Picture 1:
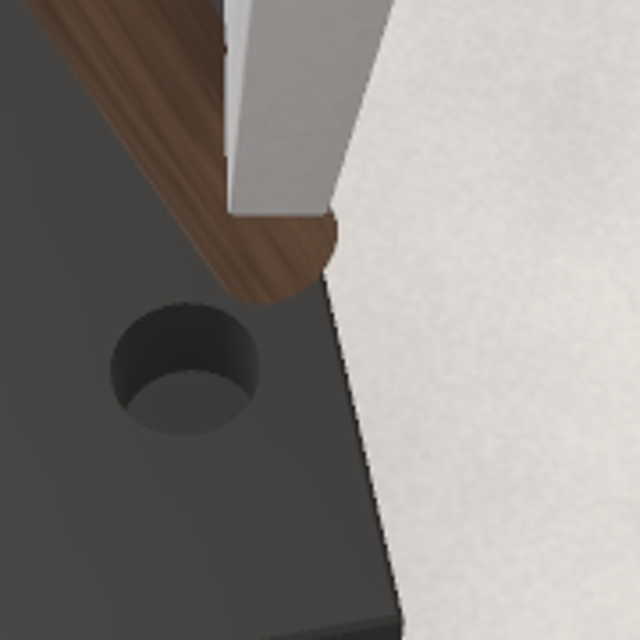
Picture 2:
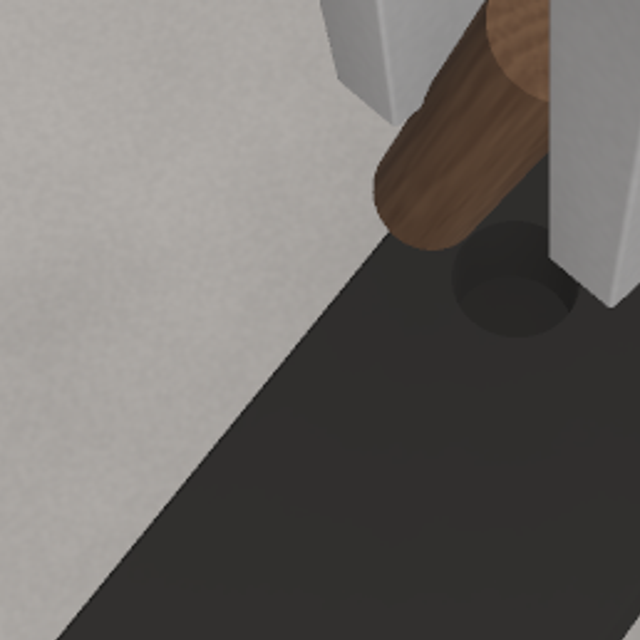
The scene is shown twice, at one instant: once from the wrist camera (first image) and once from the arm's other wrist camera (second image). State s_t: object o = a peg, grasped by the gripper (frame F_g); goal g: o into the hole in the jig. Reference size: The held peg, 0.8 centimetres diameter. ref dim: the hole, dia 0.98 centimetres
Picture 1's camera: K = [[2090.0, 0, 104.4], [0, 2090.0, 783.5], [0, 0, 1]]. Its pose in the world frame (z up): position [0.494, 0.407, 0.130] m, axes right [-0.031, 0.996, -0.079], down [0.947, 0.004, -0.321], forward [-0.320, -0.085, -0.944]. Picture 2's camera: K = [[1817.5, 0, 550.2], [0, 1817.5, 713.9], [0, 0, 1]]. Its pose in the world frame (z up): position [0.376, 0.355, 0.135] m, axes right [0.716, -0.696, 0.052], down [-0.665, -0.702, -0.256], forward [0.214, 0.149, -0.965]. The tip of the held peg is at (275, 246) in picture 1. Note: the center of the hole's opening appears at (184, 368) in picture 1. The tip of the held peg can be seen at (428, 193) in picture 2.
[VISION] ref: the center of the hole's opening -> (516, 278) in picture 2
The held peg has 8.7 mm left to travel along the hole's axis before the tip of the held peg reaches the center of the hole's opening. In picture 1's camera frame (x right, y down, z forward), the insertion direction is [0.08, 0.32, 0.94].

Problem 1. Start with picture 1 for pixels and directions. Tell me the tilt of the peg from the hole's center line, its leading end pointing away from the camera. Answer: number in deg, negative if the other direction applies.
-3
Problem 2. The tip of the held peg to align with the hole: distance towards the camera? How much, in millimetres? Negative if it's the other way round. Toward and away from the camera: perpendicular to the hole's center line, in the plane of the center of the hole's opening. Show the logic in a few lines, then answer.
Picture 1: leading end at (275, 246), hole at (184, 368)
Picture 2: leading end at (428, 193), hole at (516, 278)
Let g be the gap along the axis, d the offset away from picture 1's camera, and s the offset to the right in picture 1
s ≈ 6.0 mm
In picture 1 it looks 6.8 mm out along the axis: 0.5 g + 0.86 d - 0.04 s = 6.8
In picture 2 it looks 5.4 mm out along the axis: 0.48 g - 0.68 d + 0.56 s = 5.4
Solving: g = 8.7 mm, d = 3.1 mm
So: 3.1
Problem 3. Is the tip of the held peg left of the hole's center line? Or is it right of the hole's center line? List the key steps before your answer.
Leading end at (275, 246), hole at (184, 368)
Gap along the axis ≈ 8.7 mm
Pushed straight in, it lands at (275, 321)
Its miss has a component of 92.9 px right
Scale that way ≈ 15.47 px/mm
Offset = 92.9 / 15.47 = 6.0 mm
So: Right
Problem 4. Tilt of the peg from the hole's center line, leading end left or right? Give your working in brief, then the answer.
Leading end at (275, 246)
20 mm back along its center line: (144, 40)
If it were straight, that would be at (274, 29)
The difference has a component of 130.5 px left
At about 19.12 px/mm, that's 130.5 / 19.12 = 6.8 mm
Its back end leans asin(6.8 / 20) = 20° that way, so its leading end points right
So: Right
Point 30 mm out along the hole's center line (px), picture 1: (159, 70)
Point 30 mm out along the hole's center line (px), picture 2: (532, 33)
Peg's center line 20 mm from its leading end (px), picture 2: (496, 107)
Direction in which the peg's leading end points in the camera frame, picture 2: [-0.27, -0.02, 0.96]
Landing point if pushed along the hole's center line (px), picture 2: (430, 254)
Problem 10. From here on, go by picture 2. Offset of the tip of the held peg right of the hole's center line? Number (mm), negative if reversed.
-6.5
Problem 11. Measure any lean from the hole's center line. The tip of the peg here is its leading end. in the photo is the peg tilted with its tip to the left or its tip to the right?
left
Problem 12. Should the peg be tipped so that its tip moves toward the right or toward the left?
Its tip should move toward the right.
